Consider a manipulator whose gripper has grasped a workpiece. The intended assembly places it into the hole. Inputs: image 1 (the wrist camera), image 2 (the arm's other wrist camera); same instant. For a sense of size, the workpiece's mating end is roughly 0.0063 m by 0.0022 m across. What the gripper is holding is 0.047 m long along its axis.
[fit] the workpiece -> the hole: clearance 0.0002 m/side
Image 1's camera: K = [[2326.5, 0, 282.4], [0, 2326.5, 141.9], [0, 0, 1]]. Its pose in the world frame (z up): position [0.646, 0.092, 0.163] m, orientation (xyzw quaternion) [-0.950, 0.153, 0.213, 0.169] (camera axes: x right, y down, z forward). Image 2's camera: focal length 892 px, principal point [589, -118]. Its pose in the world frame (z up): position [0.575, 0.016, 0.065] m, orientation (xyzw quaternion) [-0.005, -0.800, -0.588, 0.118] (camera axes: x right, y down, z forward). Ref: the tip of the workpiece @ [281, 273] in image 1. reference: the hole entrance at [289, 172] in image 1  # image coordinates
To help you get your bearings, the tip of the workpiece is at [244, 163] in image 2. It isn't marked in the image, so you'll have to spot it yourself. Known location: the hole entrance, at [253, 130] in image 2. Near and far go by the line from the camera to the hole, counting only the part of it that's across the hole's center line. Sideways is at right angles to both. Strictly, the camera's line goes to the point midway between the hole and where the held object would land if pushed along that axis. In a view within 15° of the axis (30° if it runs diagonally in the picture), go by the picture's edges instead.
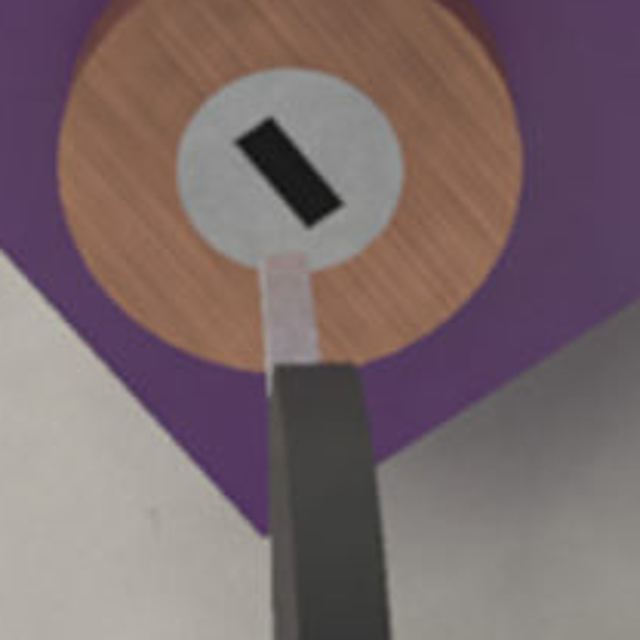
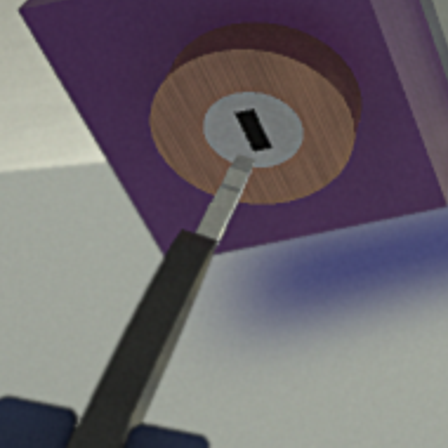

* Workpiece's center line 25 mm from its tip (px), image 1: [314, 593]
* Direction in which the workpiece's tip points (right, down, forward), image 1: [-0.06, -0.50, 0.87]
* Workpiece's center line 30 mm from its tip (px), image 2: [136, 378]
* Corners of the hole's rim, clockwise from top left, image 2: [233, 112], [254, 108], [273, 148], [253, 152]
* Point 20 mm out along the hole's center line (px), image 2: [203, 257]
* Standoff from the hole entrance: 8 mm
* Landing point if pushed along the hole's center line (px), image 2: [261, 119]
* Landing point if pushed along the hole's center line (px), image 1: [283, 207]
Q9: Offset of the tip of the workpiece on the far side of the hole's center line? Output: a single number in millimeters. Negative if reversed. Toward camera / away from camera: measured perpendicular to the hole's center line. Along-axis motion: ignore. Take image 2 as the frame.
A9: -2
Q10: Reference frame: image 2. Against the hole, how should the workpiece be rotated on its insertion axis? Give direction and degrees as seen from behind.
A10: Anticlockwise 37°
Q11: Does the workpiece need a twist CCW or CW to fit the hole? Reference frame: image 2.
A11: It needs a 37° twist CCW.
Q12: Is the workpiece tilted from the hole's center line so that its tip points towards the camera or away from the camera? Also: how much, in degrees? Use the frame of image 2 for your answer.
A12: Away, 5°
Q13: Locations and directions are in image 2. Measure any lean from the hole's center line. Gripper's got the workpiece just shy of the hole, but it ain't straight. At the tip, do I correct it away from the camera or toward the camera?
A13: Toward
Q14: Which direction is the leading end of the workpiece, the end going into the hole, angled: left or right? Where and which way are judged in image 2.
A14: right
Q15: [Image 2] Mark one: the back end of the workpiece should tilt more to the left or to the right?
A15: right
